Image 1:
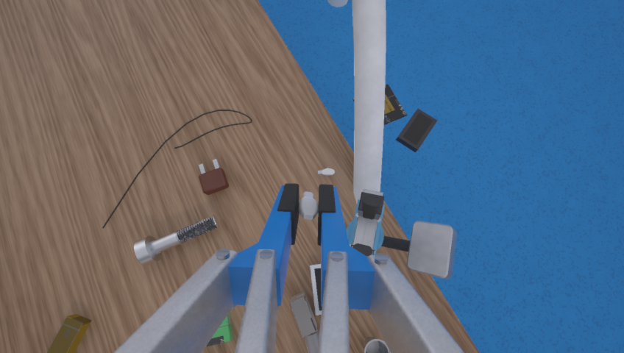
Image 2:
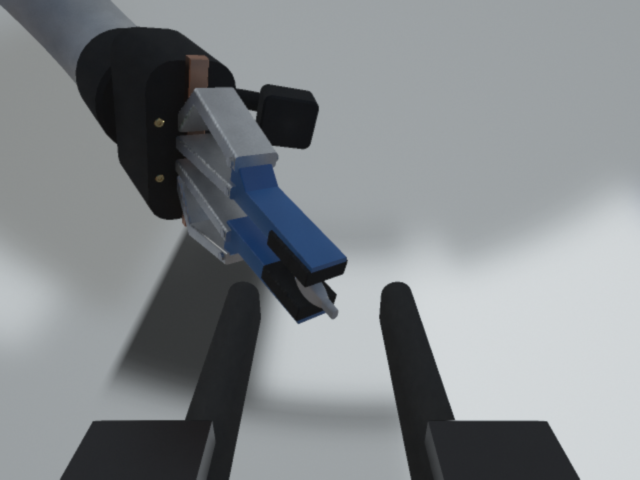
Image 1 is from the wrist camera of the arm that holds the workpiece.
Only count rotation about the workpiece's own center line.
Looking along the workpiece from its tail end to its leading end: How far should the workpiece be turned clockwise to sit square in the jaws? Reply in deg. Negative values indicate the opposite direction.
-11

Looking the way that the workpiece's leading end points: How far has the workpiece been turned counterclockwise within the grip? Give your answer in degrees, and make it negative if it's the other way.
-11
